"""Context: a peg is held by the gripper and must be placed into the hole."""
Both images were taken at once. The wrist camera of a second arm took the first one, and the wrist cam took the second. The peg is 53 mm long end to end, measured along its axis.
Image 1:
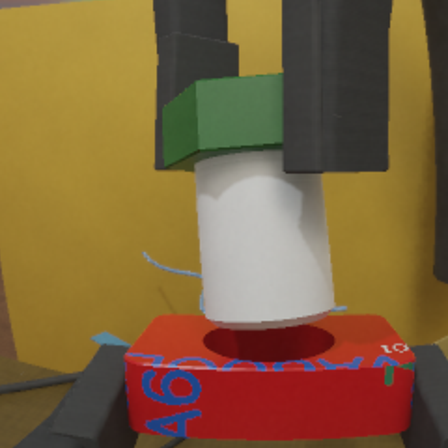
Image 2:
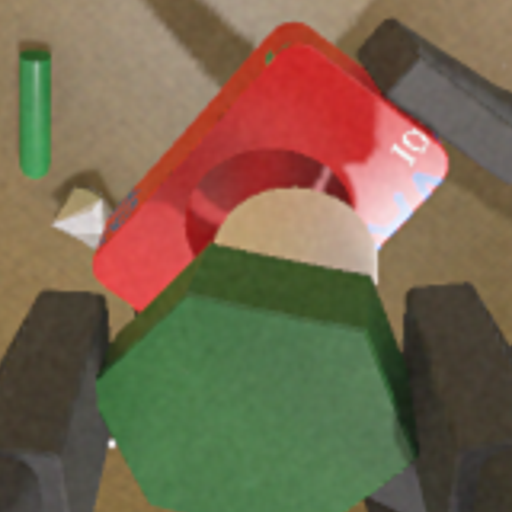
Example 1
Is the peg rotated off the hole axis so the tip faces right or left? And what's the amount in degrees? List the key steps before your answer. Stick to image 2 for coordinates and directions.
Tip at [296, 256]
50 mm back along its center line: [253, 416]
If it were straight, that would be at [314, 424]
The difference has a component of 60.7 px left
At about 7.55 px/mm, that's 60.7 / 7.55 = 8.0 mm
Its rear end leans asin(8.0 / 50) = 9° that way, so its tip points right
Answer: Right, 9°
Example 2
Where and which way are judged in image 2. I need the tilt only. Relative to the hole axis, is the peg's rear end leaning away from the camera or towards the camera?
Towards
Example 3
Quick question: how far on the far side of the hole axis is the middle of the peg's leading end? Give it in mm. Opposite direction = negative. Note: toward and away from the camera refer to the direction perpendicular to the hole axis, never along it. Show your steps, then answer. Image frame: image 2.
Image 2: tip at [296, 256], hole at [269, 225]
Image 1: tip at [271, 319], hole at [268, 339]
Let g be the gap along the axis, d the offset away from image 2's camera, and s the offset to the right in image 2
s ≈ 4.4 mm
In image 2 it looks 6.2 mm out along the axis: 0.45 g + 0.89 d - 0.03 s = 6.2
In image 1 it looks 4.7 mm out along the axis: 0.95 g - 0.22 d - 0.23 s = 4.7
Solving: g = 6.9 mm, d = 3.6 mm
Answer: 3.6
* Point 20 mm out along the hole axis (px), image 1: [268, 261]
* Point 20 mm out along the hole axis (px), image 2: [272, 276]
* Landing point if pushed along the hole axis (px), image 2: [294, 239]
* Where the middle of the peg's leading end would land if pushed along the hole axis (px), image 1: [271, 347]
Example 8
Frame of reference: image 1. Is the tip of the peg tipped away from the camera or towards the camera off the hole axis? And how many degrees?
Towards, 8°
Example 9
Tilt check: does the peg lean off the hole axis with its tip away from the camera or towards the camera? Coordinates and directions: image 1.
Towards
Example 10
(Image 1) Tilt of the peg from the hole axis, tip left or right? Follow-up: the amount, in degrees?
Right, 5°
